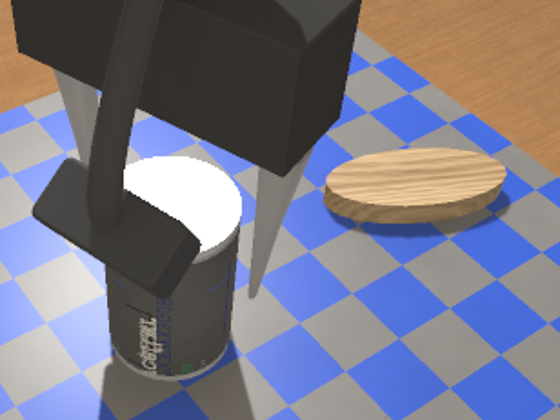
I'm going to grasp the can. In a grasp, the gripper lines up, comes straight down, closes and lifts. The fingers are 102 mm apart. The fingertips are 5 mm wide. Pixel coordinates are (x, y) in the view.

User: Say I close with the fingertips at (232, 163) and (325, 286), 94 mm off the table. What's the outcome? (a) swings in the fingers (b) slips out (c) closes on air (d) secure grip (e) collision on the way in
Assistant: c
